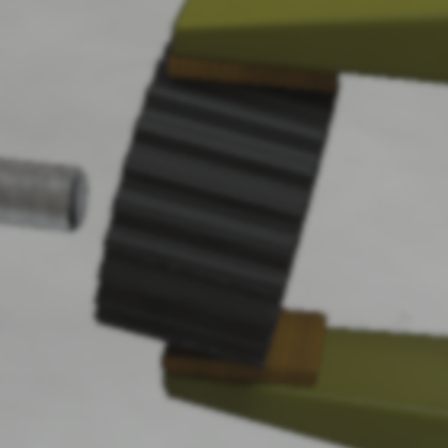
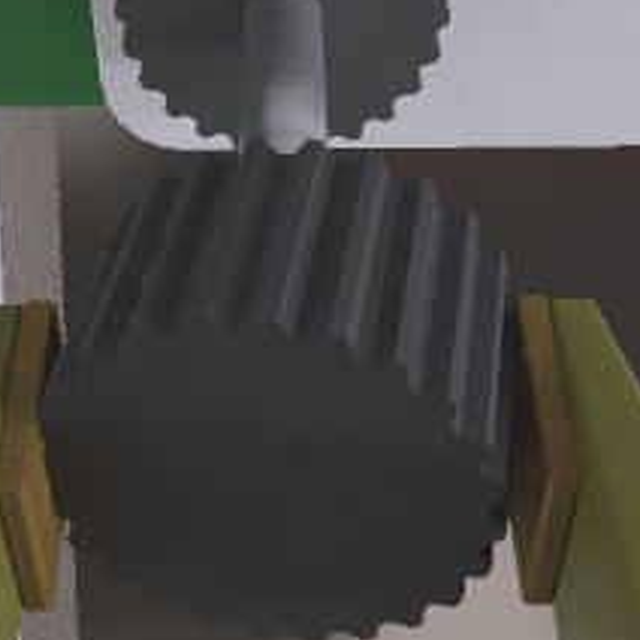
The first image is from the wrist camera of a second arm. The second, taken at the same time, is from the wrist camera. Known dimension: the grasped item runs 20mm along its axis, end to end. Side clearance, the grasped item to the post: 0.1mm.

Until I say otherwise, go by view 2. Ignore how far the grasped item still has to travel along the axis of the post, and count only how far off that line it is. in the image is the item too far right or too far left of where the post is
too far right

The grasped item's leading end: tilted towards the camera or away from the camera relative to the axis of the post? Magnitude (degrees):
Away, 0.3 degrees

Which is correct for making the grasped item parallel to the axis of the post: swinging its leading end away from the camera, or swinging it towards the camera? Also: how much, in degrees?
Towards, 0.3 degrees

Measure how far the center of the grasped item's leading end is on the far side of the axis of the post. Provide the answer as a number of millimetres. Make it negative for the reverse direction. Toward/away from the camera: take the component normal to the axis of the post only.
3.4

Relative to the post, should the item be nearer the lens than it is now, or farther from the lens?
Nearer

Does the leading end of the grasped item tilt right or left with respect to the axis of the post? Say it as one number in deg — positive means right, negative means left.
9.9

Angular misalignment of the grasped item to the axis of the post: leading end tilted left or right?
Right
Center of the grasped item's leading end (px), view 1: (136, 180)
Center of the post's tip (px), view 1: (82, 200)
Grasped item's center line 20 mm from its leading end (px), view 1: (300, 225)
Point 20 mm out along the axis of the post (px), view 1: (251, 219)
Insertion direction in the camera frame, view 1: [-0.99, -0.12, 0.10]
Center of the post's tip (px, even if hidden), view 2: (285, 242)
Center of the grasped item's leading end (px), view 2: (306, 316)
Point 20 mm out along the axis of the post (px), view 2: (286, 412)
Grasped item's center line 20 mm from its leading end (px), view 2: (264, 497)
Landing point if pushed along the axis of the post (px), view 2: (305, 273)
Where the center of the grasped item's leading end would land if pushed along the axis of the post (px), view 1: (89, 175)
